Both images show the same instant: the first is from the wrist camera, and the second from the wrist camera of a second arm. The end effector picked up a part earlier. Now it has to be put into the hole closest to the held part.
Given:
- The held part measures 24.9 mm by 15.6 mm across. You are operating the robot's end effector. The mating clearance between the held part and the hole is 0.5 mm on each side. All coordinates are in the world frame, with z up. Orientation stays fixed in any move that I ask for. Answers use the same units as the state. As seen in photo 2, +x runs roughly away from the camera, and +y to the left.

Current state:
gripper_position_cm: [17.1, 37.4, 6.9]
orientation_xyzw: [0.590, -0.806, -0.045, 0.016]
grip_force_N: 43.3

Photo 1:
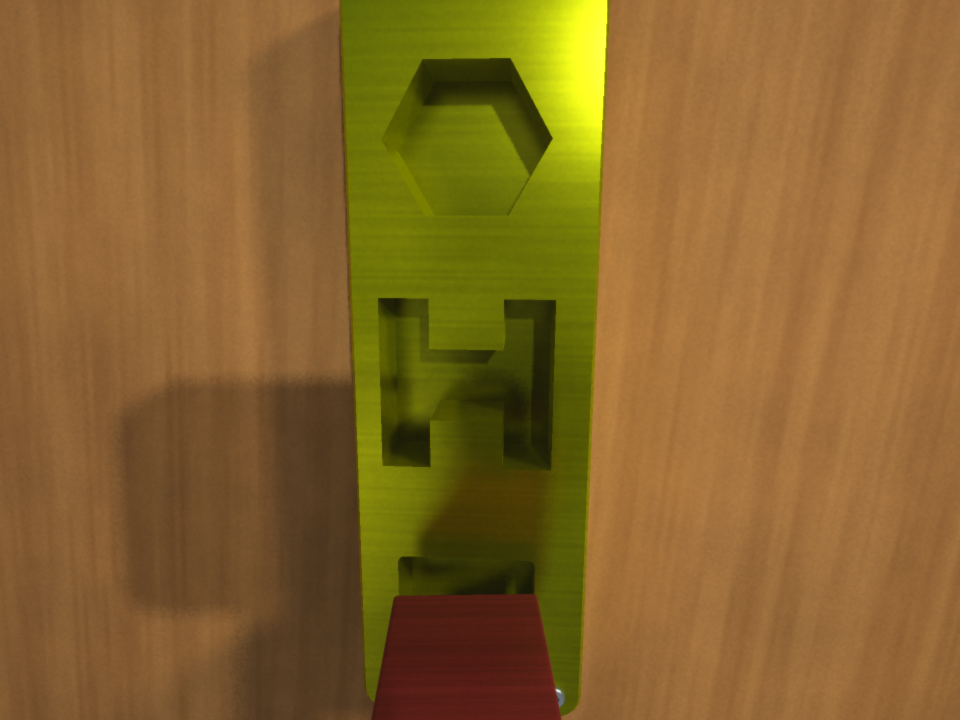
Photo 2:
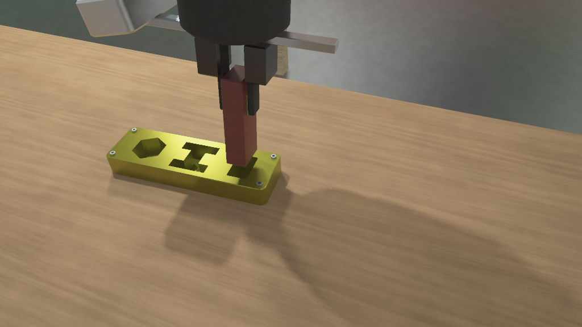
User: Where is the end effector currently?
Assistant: [17.1, 37.4, 6.9]

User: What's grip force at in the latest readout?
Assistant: 43.3 N
